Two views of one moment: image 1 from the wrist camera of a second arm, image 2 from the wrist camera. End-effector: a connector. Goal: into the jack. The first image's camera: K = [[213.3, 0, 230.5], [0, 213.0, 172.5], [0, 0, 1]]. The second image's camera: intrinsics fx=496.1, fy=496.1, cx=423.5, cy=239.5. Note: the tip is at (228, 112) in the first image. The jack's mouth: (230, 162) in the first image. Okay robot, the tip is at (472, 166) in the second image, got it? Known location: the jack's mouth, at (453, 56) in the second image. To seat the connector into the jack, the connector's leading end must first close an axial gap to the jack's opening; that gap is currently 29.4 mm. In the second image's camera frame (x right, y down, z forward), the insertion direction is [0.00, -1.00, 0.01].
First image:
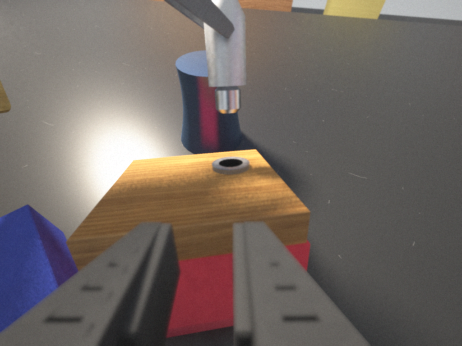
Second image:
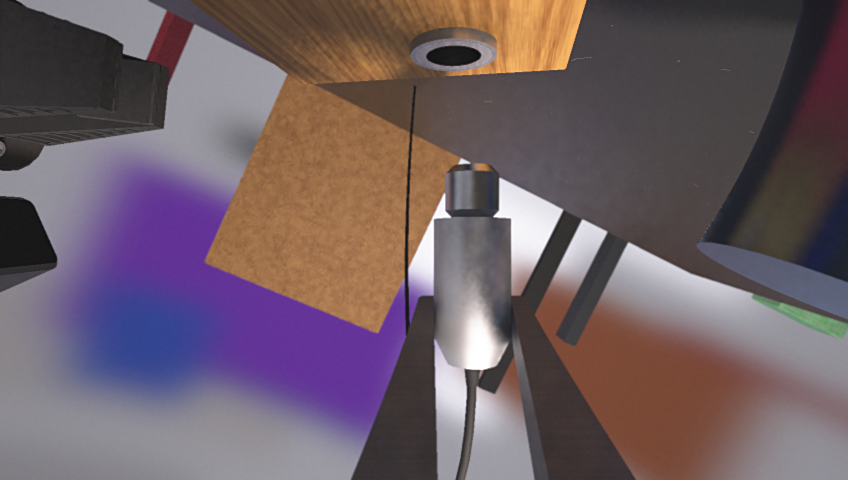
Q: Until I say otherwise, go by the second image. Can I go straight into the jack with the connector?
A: Not yet. Move the connector 0.0049 m left. Then slide it straight in.
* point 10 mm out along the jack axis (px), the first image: (230, 146)
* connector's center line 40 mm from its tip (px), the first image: (224, 30)
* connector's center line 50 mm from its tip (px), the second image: (472, 354)
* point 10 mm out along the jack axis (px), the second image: (453, 93)
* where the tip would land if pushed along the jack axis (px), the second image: (472, 56)
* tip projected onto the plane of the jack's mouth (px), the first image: (230, 160)
